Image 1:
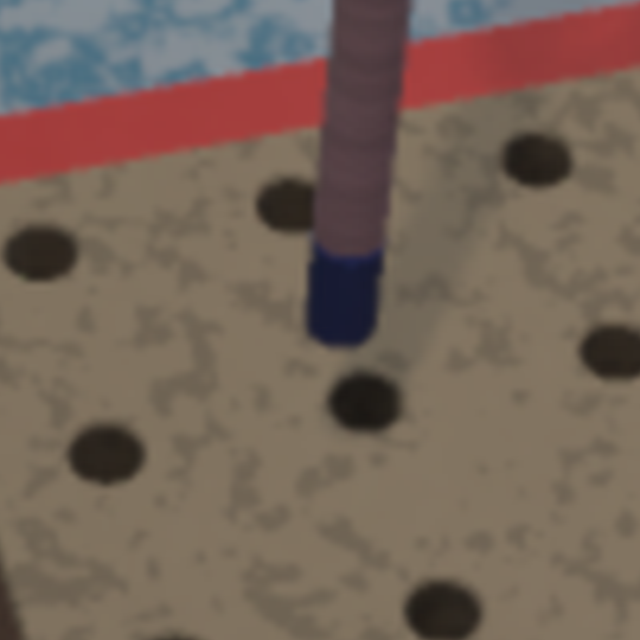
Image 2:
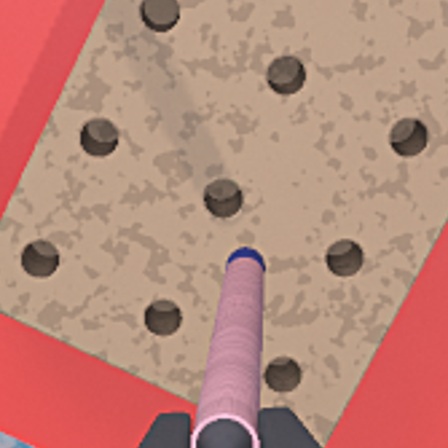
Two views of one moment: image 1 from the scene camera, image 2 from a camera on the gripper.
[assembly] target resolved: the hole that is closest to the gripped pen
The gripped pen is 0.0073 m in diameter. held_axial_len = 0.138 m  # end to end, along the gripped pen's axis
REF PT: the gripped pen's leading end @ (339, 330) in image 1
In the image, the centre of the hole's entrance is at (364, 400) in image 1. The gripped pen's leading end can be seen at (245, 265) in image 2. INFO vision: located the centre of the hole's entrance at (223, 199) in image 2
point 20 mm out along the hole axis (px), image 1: (375, 277)
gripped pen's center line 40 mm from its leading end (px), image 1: (369, 29)
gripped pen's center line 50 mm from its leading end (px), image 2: (240, 314)
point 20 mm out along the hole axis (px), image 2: (225, 219)
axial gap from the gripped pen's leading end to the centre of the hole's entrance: 21.8 mm
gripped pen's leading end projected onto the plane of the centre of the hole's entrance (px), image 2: (242, 241)
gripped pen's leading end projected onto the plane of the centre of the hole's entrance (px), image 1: (329, 464)

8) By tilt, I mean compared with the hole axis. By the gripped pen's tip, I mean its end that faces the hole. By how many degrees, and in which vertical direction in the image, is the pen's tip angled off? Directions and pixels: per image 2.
4° down

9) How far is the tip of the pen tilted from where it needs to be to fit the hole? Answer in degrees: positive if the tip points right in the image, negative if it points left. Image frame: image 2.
+3°

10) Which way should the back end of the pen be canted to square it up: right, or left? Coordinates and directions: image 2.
It should be canted right.

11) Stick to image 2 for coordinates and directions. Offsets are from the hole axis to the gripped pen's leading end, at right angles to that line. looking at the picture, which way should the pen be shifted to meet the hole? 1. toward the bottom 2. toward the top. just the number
2

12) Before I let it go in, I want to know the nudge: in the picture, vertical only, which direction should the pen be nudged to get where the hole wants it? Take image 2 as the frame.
Up
